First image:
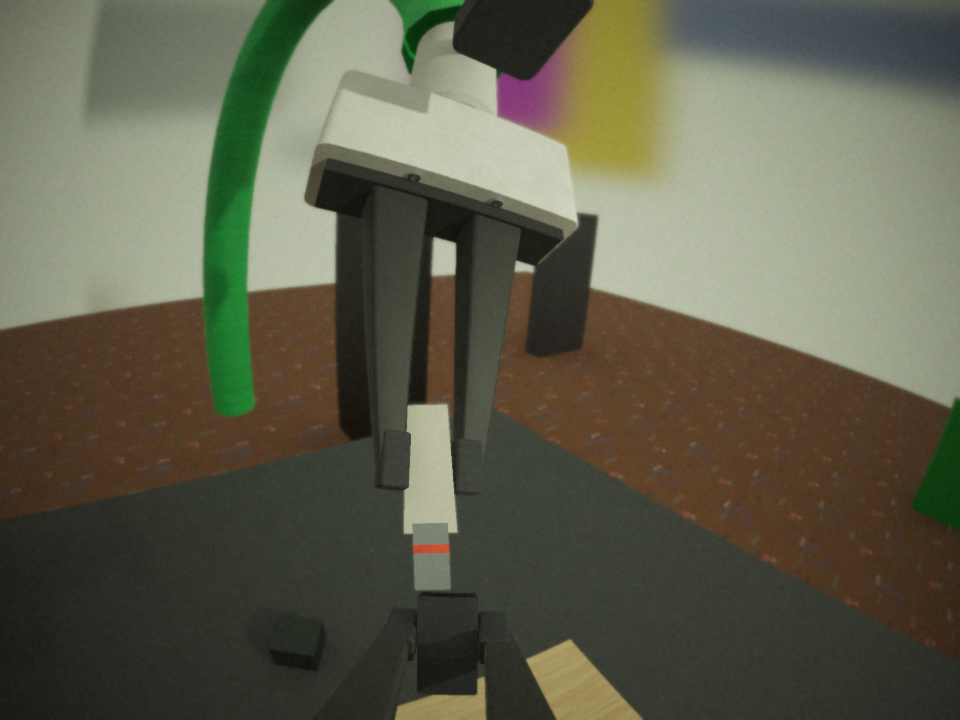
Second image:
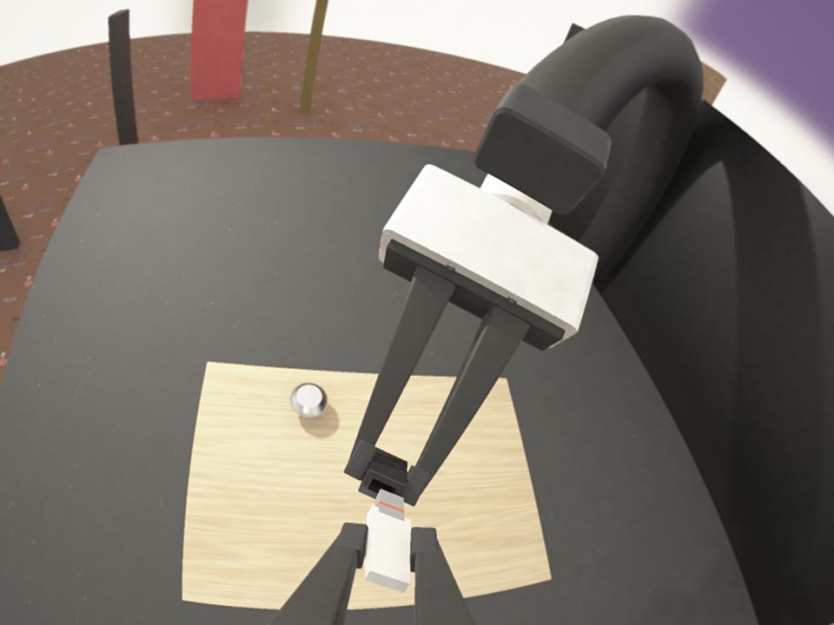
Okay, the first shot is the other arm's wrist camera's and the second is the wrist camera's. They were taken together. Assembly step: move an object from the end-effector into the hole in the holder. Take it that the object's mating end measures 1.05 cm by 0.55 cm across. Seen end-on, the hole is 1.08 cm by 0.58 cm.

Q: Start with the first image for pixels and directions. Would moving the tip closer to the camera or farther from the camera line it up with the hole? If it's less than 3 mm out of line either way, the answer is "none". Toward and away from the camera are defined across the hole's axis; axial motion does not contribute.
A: none
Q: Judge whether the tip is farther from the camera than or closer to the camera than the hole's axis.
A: farther
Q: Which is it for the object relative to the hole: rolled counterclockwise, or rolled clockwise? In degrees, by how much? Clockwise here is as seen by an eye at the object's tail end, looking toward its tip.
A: counterclockwise, 1°
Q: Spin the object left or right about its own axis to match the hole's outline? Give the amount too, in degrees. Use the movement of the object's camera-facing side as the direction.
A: left, 1°
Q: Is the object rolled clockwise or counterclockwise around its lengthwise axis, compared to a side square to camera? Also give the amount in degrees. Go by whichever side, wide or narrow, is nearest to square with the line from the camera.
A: clockwise, 2°
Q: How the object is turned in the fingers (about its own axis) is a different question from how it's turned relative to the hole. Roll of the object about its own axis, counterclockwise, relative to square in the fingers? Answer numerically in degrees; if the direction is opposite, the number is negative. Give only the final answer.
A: -22
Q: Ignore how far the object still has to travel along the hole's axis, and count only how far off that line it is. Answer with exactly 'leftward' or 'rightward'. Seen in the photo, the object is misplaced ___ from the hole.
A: leftward
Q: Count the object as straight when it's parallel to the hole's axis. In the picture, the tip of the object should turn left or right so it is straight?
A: left
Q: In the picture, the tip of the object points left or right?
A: right
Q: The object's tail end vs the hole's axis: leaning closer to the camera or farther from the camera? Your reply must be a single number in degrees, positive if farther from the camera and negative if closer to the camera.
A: 0
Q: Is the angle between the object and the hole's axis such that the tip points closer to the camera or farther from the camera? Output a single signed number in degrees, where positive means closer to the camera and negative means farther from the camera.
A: 0
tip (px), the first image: (433, 589)
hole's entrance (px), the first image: (448, 594)
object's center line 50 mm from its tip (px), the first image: (428, 428)
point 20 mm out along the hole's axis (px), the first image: (449, 529)
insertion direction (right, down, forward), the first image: [-0.01, 0.92, -0.38]
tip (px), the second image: (389, 498)
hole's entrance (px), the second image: (381, 488)
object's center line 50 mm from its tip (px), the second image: (387, 568)
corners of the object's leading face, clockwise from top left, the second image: (381, 489), (402, 497), (397, 507), (376, 498)
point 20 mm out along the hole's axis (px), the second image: (377, 510)
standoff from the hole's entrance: 1 mm
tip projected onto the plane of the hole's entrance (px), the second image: (389, 496)
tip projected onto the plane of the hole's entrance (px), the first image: (433, 593)
